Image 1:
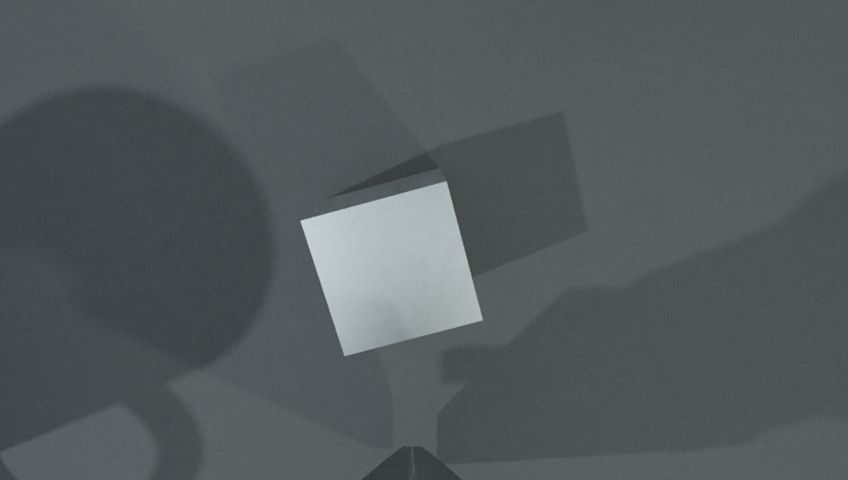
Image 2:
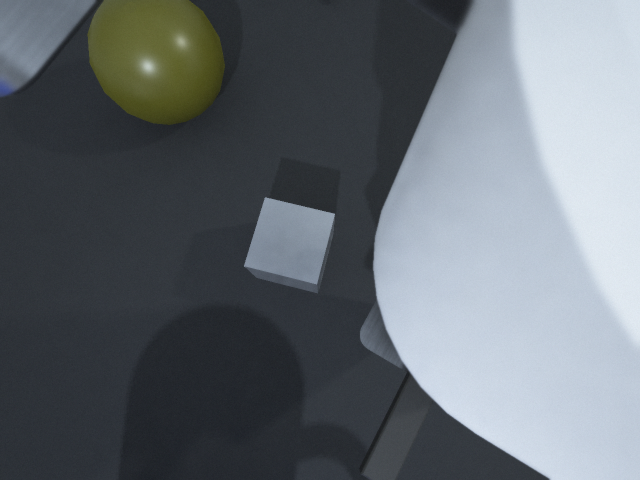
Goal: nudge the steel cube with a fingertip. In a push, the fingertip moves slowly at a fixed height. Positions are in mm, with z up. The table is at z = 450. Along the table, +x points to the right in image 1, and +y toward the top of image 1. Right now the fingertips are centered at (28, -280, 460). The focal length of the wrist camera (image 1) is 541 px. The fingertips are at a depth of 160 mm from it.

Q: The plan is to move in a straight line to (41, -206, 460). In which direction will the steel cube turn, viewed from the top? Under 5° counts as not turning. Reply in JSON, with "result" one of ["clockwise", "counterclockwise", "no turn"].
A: {"result": "counterclockwise"}

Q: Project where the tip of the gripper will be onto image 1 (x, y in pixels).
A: (458, 226)

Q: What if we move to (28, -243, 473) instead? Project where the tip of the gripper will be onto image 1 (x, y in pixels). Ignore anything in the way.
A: (411, 376)
